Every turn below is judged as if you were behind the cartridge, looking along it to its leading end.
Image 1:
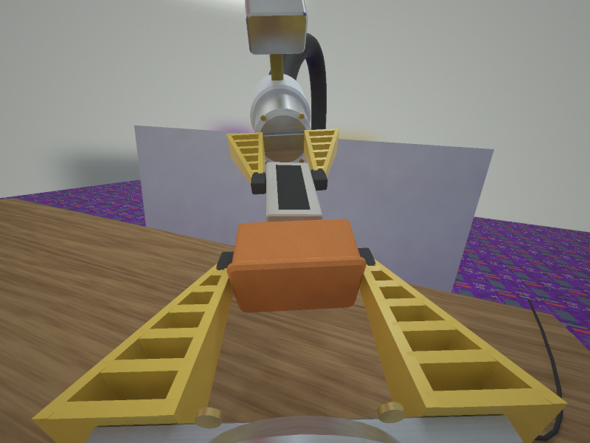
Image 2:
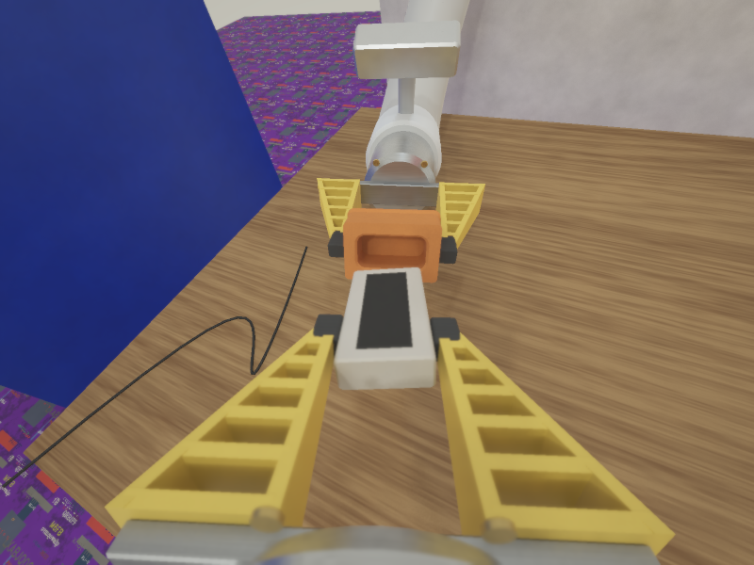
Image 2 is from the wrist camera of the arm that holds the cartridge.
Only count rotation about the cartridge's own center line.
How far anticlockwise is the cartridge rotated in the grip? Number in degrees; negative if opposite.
+5

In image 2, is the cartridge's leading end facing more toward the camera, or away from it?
away
